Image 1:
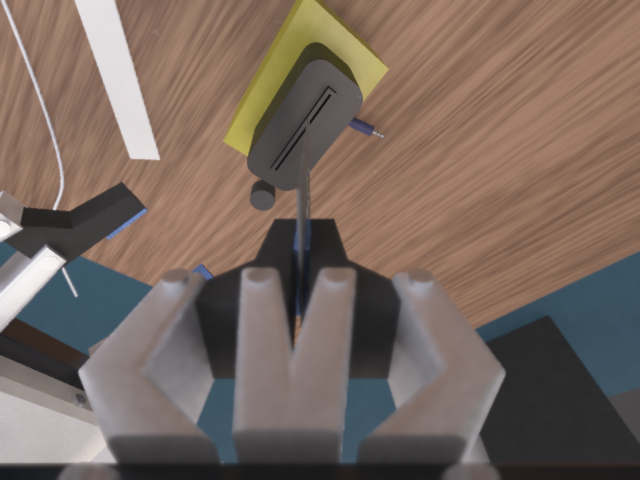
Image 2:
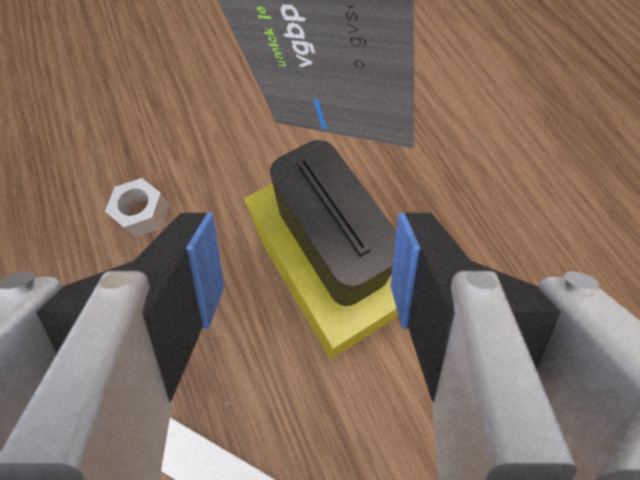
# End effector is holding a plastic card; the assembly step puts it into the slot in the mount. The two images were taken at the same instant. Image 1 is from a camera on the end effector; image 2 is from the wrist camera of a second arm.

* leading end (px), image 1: (309, 180)
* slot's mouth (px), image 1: (300, 135)
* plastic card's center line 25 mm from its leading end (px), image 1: (307, 200)
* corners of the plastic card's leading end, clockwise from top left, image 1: (307, 121), (309, 121), (310, 229), (308, 229)
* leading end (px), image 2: (340, 134)
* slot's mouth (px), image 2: (331, 201)
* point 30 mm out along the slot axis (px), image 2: (333, 167)
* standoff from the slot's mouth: 47.1 mm
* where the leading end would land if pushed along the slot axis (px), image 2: (336, 196)
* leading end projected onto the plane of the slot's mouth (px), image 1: (306, 137)
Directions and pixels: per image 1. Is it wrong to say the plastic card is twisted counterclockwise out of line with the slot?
No
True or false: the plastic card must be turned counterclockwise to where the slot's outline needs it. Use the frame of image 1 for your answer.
False
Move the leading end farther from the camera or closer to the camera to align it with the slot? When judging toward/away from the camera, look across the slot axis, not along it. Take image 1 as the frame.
closer
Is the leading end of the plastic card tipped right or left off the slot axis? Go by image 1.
right
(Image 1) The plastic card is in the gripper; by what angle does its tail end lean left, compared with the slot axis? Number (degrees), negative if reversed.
2
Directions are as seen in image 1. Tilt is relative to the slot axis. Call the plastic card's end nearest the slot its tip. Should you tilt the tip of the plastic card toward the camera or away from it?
toward
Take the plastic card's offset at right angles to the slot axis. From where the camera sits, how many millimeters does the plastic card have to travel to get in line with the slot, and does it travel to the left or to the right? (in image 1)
3.5 mm, to the left
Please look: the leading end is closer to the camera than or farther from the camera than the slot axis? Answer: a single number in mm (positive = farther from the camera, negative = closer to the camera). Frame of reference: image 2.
3.0
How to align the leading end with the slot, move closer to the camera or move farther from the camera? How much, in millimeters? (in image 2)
3.0 mm closer
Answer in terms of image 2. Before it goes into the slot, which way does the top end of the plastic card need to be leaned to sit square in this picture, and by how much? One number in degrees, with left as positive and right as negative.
-13°
